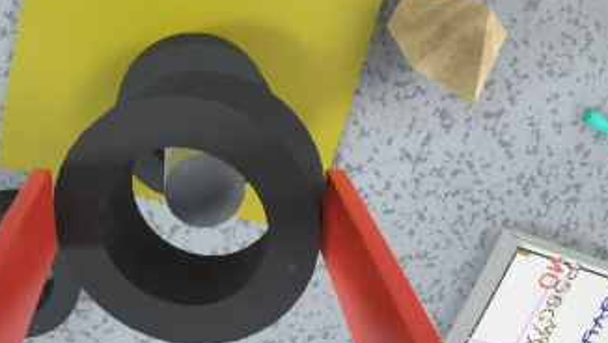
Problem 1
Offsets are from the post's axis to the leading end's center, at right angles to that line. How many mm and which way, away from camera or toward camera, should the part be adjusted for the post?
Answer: 5.9 mm away from the camera.

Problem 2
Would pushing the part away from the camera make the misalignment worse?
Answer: No

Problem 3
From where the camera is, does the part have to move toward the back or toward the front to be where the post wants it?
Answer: back

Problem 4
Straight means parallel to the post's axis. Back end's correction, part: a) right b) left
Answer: a

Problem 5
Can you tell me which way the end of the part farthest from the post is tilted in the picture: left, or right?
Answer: Left

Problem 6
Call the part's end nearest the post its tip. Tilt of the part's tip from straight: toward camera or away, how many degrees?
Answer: Away, 2°

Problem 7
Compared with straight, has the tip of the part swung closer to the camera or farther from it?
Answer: farther

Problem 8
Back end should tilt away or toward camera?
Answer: away
